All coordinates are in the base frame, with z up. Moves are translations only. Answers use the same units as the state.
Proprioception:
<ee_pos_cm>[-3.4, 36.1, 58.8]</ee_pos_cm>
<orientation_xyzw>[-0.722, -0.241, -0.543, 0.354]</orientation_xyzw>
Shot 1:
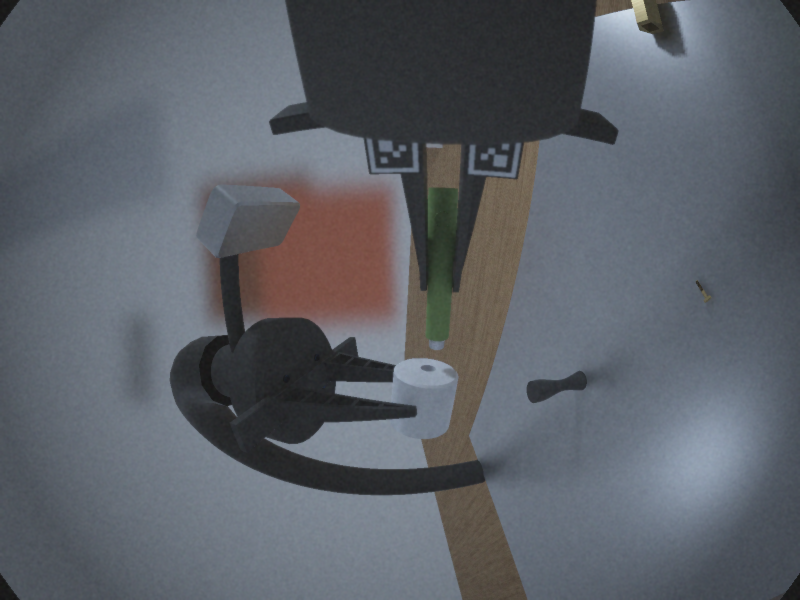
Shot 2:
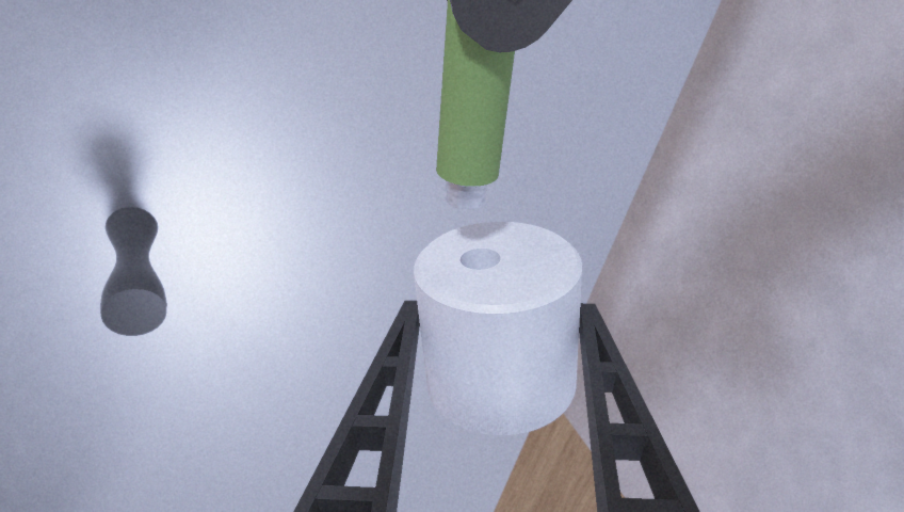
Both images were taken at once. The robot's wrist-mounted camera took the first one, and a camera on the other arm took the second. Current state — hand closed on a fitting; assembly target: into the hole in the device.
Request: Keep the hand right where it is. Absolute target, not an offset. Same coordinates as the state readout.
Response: [-3.4, 36.1, 58.8]
